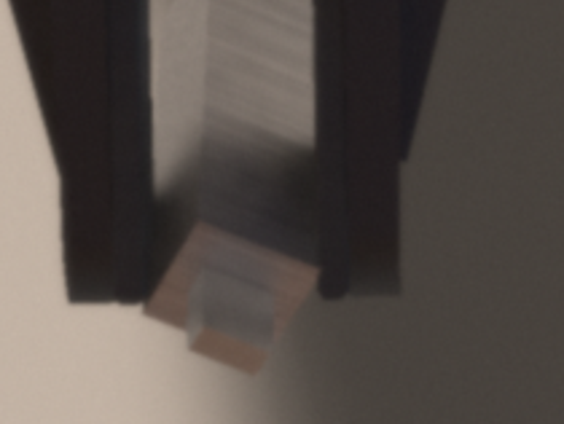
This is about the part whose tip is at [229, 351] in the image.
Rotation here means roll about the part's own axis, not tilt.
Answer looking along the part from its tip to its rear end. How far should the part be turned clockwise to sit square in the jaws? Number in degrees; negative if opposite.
-29
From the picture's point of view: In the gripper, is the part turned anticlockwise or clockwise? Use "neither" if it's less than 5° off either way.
clockwise
